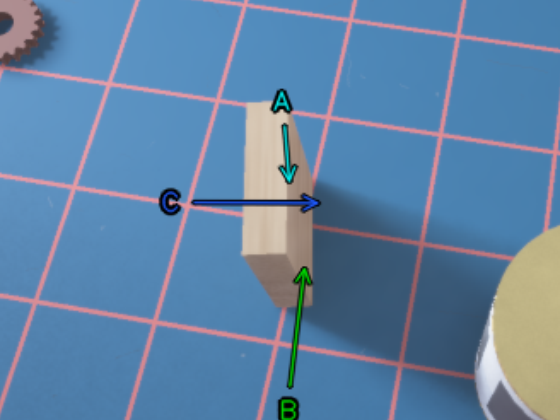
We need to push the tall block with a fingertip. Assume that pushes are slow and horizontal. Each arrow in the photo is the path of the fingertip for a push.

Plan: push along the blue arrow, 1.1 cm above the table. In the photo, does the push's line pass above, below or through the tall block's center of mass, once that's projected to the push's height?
Above it

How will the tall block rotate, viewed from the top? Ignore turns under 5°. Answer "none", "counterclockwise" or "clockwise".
clockwise
